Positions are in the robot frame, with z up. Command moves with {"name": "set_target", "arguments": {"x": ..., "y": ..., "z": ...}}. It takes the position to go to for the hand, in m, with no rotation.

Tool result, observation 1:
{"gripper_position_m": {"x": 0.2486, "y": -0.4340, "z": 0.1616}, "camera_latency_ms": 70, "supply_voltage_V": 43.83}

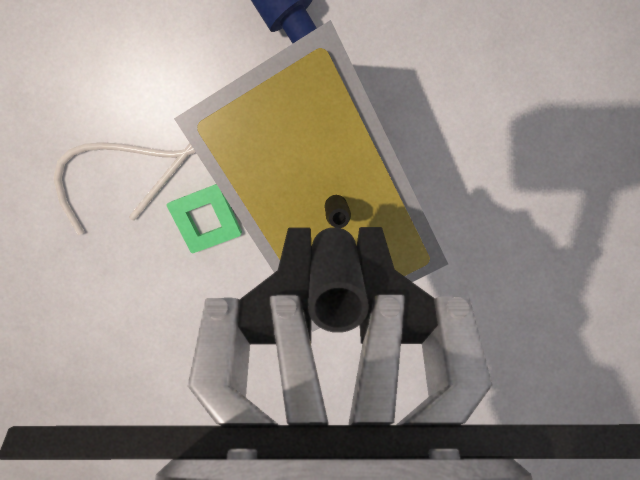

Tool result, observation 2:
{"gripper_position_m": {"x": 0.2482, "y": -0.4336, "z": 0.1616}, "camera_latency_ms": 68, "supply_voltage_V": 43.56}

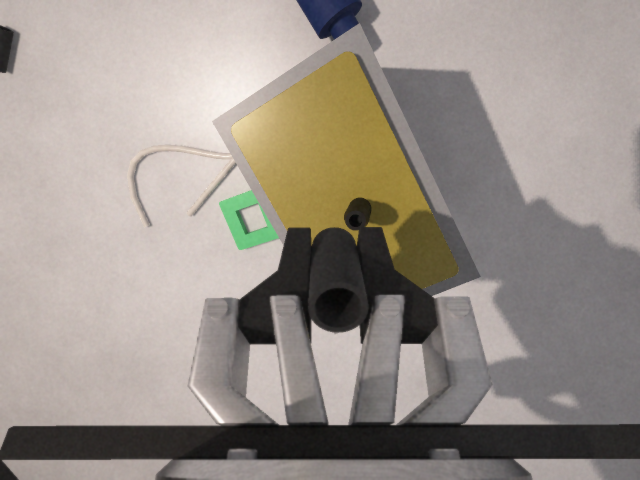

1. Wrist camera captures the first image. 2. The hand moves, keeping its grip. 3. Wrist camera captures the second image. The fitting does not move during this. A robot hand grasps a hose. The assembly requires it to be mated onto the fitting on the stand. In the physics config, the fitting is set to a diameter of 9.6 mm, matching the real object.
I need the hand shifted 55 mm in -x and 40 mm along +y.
{"name": "set_target", "arguments": {"x": 0.1932, "y": -0.3936, "z": 0.1616}}
